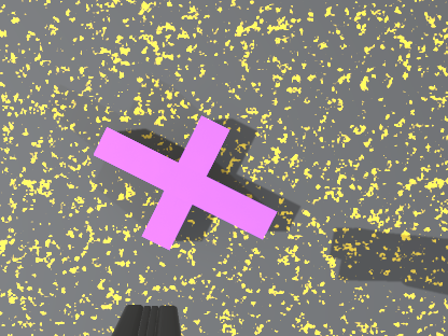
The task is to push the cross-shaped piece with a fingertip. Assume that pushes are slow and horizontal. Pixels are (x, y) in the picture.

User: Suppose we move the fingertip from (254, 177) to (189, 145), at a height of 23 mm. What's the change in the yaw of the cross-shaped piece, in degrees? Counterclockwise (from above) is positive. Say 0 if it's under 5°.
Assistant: 26
